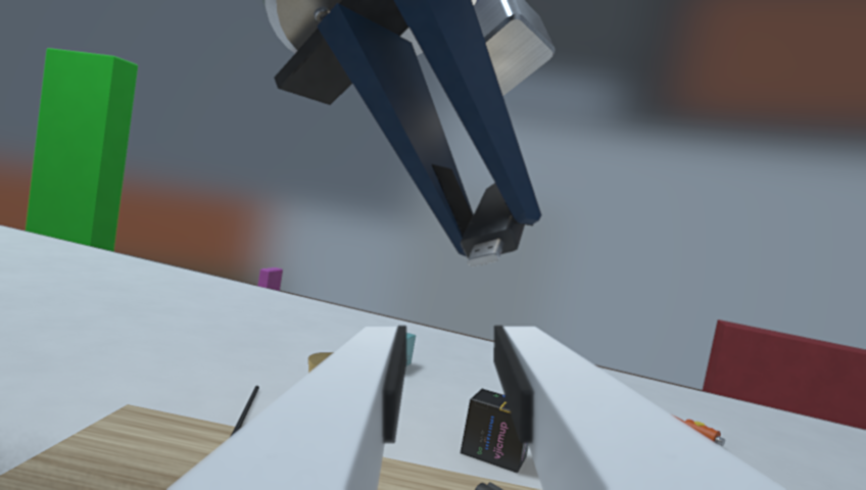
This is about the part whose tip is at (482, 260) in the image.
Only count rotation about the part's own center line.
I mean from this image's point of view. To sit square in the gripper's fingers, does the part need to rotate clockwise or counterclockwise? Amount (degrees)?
17° counterclockwise

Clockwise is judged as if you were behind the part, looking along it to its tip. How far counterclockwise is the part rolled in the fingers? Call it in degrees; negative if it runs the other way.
17

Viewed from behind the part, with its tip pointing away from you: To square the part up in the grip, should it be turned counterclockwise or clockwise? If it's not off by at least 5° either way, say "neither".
clockwise

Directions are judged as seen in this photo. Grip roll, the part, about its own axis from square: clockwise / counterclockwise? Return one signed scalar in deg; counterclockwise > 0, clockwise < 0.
-17
